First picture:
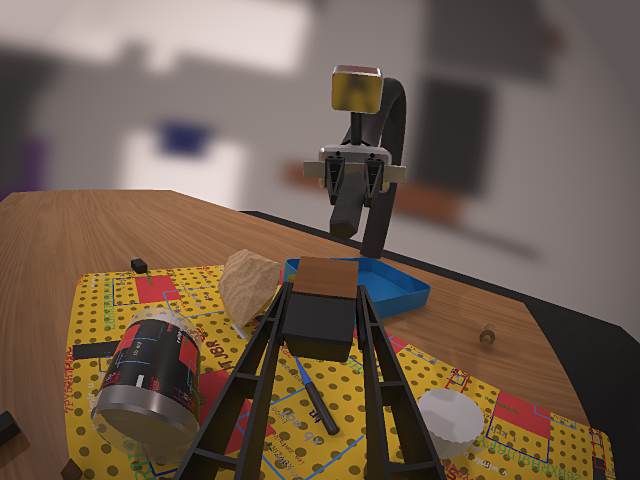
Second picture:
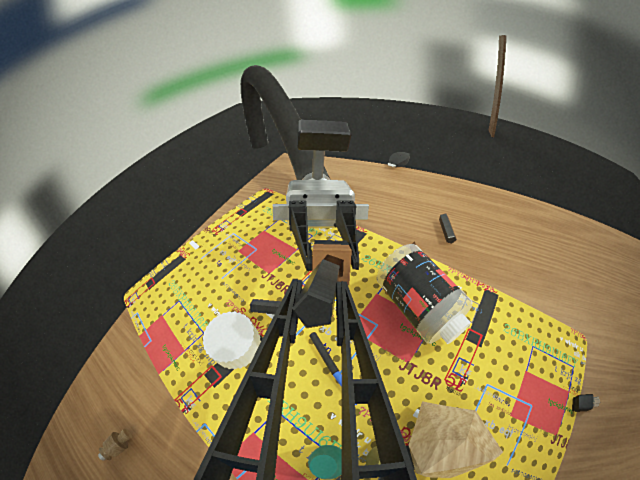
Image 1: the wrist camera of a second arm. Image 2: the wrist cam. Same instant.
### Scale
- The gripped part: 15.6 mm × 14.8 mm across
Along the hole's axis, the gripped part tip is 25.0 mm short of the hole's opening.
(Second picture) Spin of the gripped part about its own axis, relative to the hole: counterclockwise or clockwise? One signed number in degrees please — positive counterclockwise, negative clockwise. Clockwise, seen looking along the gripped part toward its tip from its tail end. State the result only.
-2
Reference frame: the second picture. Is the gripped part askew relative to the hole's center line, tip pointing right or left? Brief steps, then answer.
Tip at (326,272)
30 mm back along its center line: (320,292)
If it were straight, that would be at (327,293)
The difference has a component of 7.2 px left
At about 2.31 px/mm, that's 7.2 / 2.31 = 3.1 mm
Its tail end leans asin(3.1 / 30) = 6° that way, so its tip points right
Answer: right
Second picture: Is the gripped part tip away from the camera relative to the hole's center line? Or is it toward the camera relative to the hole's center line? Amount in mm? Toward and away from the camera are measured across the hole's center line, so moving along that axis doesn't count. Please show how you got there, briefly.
The second picture: tip at (326,272), hole at (331,267)
The first picture: tip at (341,231), hole at (329,274)
Let g be the gap along the axis, d the offset away from the second picture's camera, and s the offset to the right in the second picture
s ≈ -2.9 mm
In the second picture it looks 2.4 mm out along the axis: 0.28 g + 0.96 d + 0.03 s = 2.4
In the first picture it looks 22.9 mm out along the axis: 0.81 g - 0.59 d + 0.01 s = 22.9
Solving: g = 24.9 mm, d = -4.7 mm
Answer: toward, 4.7 mm
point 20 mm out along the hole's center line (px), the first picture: (333,243)
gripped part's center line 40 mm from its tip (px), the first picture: (353,188)
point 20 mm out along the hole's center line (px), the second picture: (332,277)
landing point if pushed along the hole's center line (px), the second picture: (326,261)
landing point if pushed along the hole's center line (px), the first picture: (336,269)
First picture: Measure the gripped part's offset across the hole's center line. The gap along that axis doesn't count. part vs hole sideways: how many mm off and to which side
3.1 mm, right
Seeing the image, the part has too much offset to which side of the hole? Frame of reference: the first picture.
The right
